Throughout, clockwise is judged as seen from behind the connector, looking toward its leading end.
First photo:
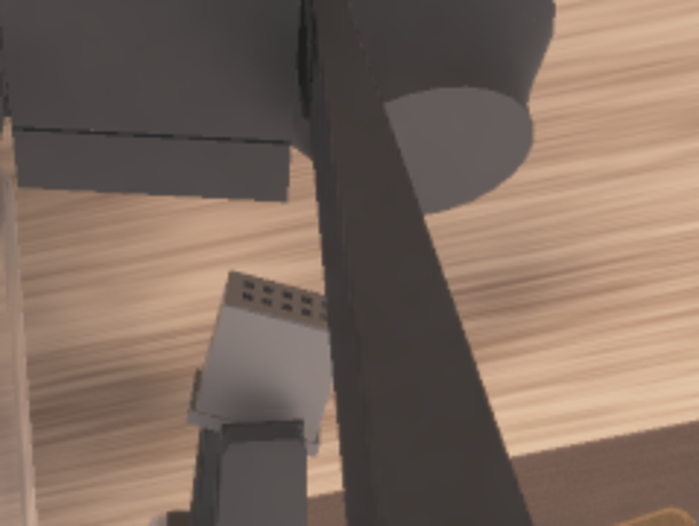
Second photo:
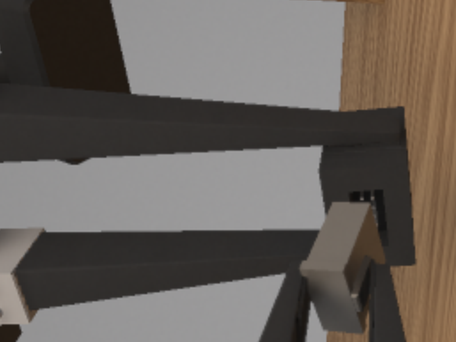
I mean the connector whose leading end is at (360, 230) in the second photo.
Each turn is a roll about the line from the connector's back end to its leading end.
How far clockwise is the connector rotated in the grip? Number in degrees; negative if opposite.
-14
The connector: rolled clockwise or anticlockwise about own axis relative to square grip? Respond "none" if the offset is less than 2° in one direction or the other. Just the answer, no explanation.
anticlockwise
